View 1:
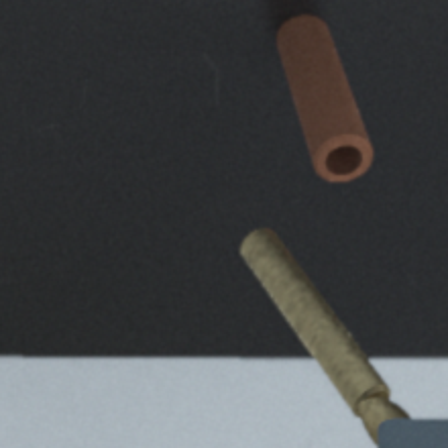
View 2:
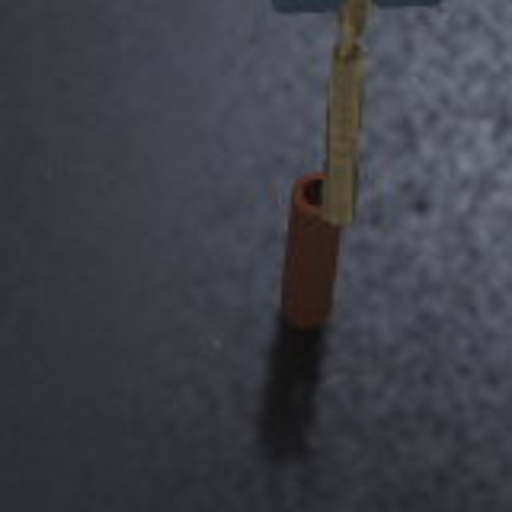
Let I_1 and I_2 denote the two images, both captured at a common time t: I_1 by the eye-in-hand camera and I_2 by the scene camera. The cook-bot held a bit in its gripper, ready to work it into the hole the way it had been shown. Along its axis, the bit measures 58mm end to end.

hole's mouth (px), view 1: [343, 160]
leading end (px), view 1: [257, 241]
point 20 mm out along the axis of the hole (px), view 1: [383, 277]
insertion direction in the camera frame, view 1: [-0.25, -0.61, 0.75]
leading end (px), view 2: [337, 217]
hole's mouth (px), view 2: [318, 192]
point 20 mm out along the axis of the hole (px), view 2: [330, 99]
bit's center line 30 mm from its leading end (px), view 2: [350, 22]
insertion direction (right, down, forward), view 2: [0.03, 0.62, 0.78]
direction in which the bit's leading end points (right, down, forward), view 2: [0.03, 0.82, 0.58]
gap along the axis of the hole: 11 mm
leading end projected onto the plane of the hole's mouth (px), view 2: [331, 268]
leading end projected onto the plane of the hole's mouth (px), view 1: [242, 177]
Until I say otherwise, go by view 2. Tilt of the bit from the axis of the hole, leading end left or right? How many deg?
right, 3°
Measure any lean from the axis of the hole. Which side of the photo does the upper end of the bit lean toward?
The left.
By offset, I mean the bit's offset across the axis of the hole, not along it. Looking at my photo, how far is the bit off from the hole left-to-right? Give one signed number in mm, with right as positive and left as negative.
+3 mm
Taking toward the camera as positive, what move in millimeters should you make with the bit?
-12 mm
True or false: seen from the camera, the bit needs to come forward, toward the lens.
False
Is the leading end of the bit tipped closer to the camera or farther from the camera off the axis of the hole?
closer
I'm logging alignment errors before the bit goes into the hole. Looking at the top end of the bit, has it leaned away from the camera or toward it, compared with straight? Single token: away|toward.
away
